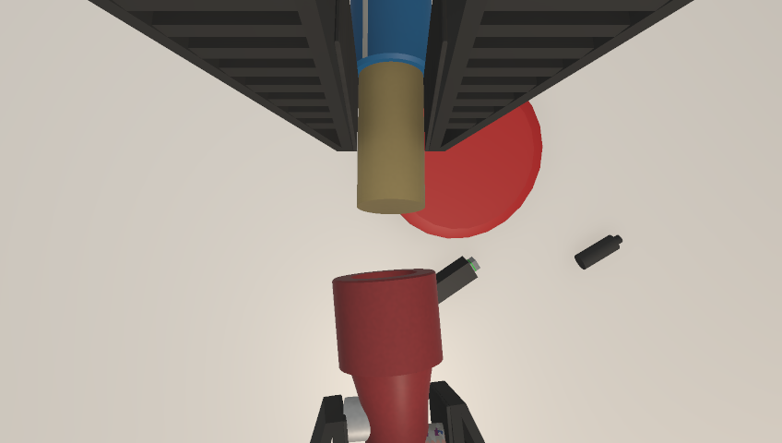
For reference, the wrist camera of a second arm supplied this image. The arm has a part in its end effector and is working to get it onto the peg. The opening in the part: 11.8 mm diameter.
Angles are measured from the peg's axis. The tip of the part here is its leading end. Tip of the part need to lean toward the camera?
No

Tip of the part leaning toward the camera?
Yes

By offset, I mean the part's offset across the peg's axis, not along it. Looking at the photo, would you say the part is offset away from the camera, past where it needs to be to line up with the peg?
Yes

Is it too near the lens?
No

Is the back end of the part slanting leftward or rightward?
It slants rightward.

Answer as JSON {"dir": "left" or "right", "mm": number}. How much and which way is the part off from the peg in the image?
{"dir": "left", "mm": 1.2}
